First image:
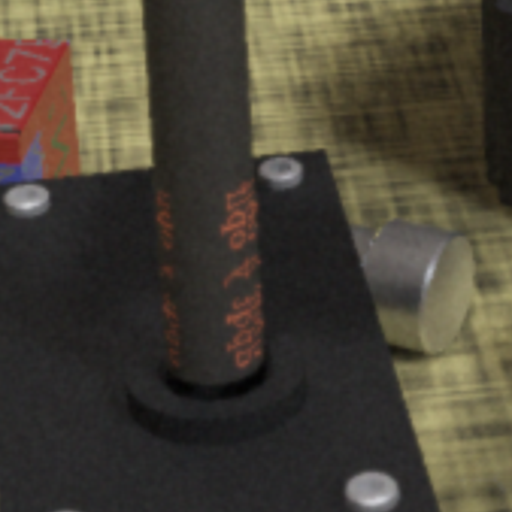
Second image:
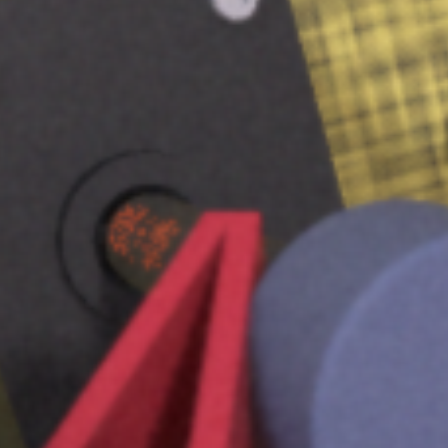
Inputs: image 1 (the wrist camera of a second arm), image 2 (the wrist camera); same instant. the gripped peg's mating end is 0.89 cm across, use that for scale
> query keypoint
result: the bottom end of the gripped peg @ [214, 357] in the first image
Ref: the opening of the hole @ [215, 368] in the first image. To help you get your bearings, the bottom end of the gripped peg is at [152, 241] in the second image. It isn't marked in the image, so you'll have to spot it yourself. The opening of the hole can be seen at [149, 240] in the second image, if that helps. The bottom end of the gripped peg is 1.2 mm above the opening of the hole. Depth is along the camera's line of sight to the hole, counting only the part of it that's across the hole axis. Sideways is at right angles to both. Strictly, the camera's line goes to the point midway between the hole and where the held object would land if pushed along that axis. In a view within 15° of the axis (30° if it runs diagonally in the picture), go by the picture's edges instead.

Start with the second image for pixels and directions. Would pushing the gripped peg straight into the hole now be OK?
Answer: Yes. It's lined up and straight, so push it straight in.
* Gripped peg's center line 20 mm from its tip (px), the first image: [203, 163]
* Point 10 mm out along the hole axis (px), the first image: [209, 273]
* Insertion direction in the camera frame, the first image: [0.01, 0.91, 0.42]
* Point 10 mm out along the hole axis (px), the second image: [178, 254]
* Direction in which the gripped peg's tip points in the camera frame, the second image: [-0.40, -0.18, 0.90]
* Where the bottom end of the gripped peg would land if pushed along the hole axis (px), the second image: [149, 239]
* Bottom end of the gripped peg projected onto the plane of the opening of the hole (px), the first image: [215, 368]
